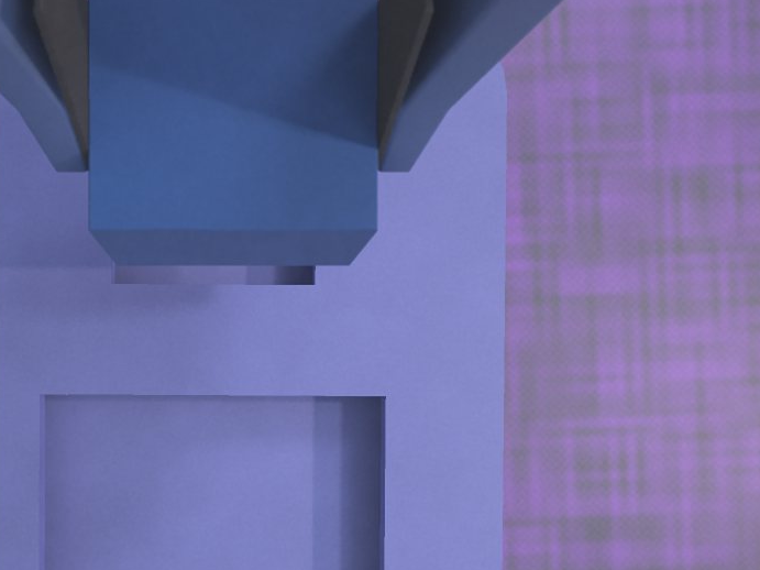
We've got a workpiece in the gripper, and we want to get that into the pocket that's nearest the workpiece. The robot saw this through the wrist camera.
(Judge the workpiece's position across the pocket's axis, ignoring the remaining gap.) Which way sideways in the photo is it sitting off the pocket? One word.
right

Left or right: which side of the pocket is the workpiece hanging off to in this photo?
right

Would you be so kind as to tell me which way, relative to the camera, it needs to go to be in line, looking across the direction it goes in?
Away from the camera

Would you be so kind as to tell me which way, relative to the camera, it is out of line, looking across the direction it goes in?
Toward the camera
